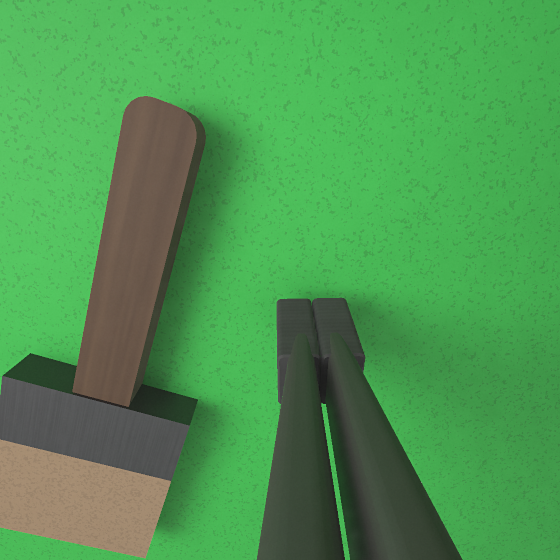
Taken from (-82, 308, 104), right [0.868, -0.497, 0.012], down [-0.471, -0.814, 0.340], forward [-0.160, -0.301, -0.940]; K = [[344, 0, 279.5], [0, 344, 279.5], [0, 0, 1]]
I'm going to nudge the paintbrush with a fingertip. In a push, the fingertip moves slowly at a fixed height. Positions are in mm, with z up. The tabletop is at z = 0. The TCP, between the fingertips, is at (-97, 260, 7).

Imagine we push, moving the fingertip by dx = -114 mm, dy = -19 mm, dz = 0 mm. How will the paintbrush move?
It slides, and turns clockwise by about 40° (seen from above).
